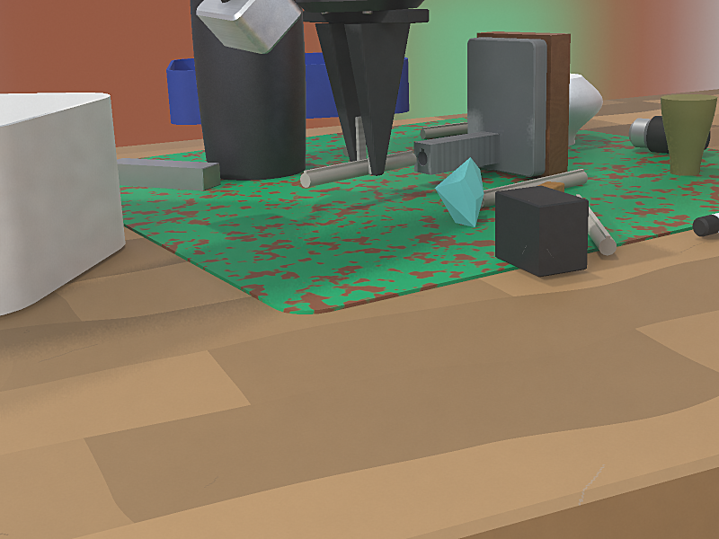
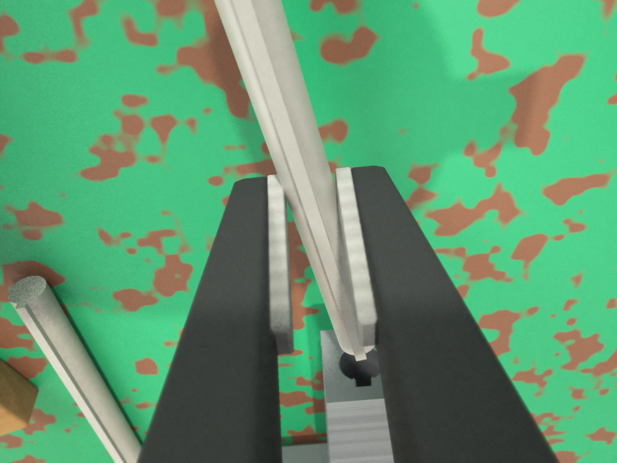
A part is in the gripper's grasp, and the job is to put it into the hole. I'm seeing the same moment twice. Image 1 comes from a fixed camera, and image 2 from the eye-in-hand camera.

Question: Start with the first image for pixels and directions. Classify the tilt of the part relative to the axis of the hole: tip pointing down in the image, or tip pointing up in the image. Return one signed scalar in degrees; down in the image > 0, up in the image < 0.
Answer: -1
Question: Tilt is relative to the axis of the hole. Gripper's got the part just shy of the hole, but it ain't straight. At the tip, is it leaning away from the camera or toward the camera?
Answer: Away
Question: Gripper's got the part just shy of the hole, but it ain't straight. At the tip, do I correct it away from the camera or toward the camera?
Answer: Toward
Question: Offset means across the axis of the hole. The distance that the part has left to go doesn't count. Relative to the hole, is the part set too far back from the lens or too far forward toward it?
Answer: Too far forward toward the lens, 1 mm.
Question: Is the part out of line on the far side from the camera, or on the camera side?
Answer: On the camera side, 1 mm.
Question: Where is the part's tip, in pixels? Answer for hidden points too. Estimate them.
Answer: (411, 159)
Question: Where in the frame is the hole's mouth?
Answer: (422, 158)
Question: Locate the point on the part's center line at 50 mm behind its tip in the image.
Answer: (346, 172)
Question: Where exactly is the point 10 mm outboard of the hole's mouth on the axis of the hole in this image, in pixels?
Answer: (407, 160)
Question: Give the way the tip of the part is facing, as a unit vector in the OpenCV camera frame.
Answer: [0.69, -0.20, 0.69]
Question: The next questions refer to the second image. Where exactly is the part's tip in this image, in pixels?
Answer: (358, 338)
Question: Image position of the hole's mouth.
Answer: (361, 362)
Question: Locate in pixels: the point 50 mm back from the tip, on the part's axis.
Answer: (281, 102)
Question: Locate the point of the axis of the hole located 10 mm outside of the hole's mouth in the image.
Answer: (361, 327)
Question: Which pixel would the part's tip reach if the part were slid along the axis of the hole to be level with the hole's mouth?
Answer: (358, 364)
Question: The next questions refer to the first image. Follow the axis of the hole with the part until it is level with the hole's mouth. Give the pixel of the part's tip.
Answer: (422, 157)
